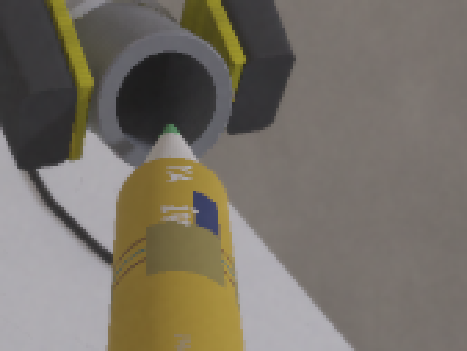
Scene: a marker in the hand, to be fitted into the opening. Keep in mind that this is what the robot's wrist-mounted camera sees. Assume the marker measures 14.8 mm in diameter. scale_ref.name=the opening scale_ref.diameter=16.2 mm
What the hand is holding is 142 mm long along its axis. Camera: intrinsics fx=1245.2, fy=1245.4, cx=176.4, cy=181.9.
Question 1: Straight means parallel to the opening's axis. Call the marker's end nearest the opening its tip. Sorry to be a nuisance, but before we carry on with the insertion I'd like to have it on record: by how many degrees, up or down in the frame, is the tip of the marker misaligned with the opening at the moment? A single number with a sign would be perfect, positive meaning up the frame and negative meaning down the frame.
+5.7°

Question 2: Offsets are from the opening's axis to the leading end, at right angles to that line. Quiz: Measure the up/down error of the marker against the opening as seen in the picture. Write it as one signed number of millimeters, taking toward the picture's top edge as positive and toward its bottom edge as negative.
-3.4 mm

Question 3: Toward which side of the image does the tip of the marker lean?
Right

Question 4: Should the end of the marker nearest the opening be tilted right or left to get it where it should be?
left
